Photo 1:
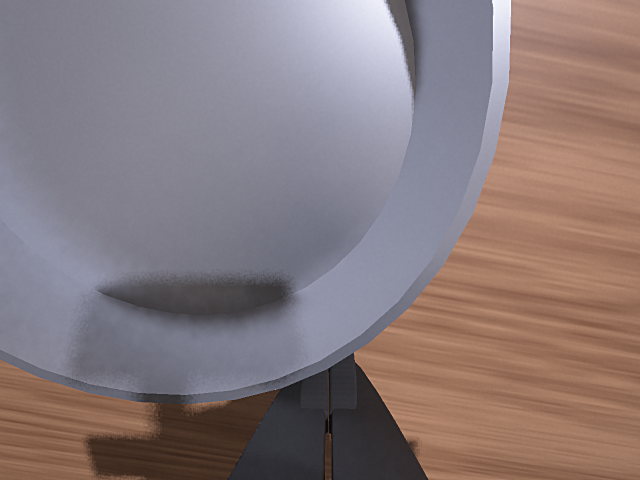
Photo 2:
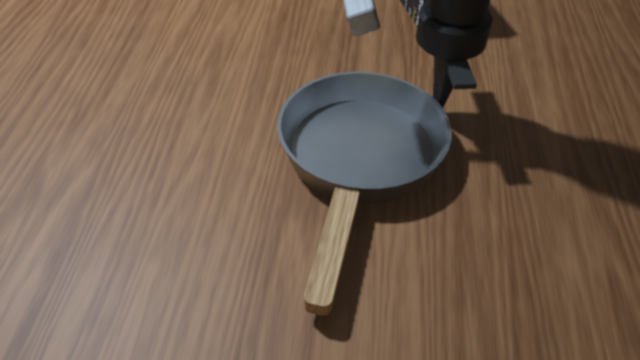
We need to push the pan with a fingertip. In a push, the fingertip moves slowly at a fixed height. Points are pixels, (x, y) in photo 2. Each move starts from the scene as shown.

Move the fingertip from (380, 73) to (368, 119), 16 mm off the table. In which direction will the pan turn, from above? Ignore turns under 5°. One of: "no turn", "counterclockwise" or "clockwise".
no turn

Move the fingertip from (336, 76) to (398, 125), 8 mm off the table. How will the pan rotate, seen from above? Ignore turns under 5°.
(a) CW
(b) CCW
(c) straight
a

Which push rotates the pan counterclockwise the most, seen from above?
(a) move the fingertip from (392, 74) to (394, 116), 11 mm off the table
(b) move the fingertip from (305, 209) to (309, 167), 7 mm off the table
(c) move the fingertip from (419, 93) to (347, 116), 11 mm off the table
(c)

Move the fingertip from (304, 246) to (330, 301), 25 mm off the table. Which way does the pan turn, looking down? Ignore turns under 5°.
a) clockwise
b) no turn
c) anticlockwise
c

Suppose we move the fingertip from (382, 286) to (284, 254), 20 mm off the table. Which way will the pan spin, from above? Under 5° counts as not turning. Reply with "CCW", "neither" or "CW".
CW

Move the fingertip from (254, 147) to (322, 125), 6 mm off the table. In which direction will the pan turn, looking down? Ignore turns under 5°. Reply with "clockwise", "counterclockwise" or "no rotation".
clockwise
